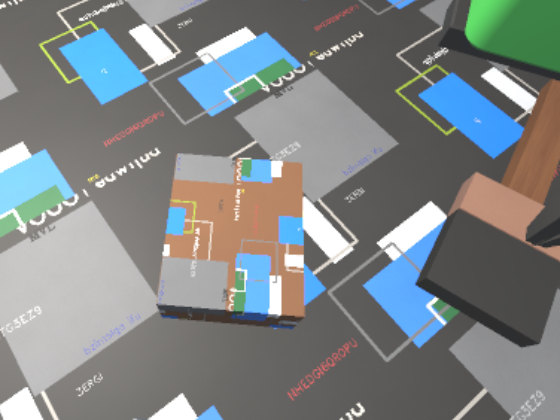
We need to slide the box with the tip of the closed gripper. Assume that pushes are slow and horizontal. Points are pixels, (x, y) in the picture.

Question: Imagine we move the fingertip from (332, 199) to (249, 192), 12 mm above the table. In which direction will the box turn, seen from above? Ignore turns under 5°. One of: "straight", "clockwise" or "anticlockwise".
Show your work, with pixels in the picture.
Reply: In the picture, it goes mostly left.
The center of mass is at (233, 239).
The push's line passes above the center of mass.
Pushing left, above the center of mass, turns it counterclockwise.
Answer: anticlockwise
